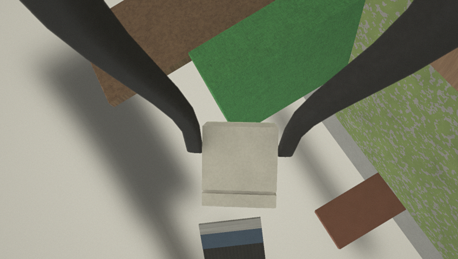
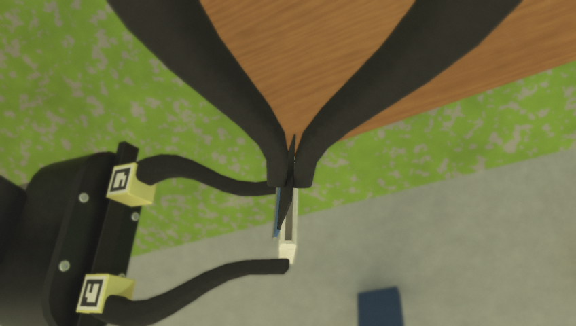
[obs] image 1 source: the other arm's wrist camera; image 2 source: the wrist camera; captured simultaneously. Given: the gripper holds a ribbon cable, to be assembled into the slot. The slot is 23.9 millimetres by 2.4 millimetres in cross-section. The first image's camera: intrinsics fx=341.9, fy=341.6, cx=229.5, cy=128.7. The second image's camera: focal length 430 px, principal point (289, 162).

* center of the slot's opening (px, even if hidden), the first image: (238, 205)
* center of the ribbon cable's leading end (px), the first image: (229, 220)
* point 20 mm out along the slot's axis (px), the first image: (237, 256)
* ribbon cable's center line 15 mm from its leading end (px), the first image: (234, 256)
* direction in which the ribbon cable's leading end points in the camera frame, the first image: [-0.13, -0.96, -0.25]
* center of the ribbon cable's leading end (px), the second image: (275, 210)
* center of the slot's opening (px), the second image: (289, 206)
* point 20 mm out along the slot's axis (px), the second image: (291, 184)
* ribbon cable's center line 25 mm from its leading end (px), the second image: (290, 172)
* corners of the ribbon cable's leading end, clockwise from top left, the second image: (276, 181), (279, 181), (274, 242), (271, 241)
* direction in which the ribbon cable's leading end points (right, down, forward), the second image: [-0.19, 0.53, 0.83]
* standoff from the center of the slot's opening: 4.4 mm
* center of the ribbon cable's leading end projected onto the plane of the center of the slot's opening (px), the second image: (275, 214)
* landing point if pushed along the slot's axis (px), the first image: (229, 209)
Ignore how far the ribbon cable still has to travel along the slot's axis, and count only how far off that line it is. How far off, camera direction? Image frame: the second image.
3.3 mm too close to the camera.
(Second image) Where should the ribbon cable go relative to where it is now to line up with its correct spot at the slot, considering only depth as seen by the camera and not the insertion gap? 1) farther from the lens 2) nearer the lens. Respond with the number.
1
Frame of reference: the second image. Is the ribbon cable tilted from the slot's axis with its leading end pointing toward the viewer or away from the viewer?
toward
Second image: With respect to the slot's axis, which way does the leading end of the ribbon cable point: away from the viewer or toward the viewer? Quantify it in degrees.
toward, 8 degrees
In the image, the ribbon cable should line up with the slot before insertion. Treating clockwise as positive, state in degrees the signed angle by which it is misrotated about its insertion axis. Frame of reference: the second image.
+2°
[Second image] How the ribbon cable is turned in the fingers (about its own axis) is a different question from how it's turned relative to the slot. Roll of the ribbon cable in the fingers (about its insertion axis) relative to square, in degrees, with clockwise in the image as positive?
2°
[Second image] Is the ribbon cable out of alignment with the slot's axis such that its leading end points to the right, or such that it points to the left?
left
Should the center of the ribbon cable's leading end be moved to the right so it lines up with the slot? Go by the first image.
yes
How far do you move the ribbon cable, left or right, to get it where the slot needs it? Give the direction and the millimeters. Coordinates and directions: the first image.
3.3 mm right
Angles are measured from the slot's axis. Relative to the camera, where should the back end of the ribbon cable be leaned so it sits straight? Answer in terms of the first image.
Toward the camera
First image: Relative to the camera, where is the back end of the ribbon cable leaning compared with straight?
Away from the camera
